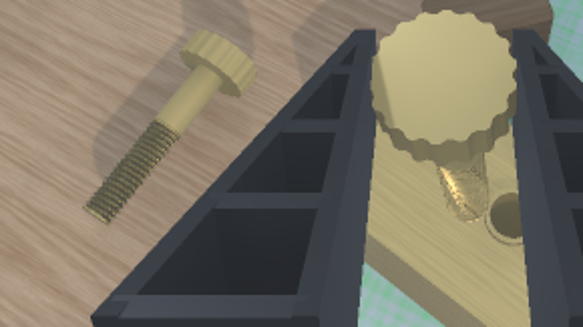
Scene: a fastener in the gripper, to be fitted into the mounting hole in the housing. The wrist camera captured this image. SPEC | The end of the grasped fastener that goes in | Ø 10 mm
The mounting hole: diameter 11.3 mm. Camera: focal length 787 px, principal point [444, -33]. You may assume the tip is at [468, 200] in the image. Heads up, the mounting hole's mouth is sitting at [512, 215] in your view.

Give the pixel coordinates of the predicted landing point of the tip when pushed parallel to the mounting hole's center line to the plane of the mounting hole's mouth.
[466, 231]

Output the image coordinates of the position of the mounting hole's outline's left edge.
[490, 211]

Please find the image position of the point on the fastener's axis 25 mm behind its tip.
[459, 157]

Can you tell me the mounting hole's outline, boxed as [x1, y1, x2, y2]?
[489, 192, 535, 238]

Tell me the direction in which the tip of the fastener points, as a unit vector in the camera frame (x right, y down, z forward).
[0.10, 0.58, 0.81]

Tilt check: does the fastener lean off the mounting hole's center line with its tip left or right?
right

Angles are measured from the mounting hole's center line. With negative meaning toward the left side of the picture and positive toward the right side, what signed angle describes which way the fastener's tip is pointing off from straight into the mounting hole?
+5°

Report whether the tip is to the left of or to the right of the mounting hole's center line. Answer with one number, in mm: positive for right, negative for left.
-10.7

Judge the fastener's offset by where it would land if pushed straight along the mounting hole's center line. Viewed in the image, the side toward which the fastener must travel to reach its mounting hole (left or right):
Right

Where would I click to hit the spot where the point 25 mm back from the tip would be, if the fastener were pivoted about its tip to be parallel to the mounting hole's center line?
[471, 157]

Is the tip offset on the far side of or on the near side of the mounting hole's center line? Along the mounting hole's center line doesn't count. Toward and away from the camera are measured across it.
near side

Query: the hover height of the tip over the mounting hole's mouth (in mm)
22.2
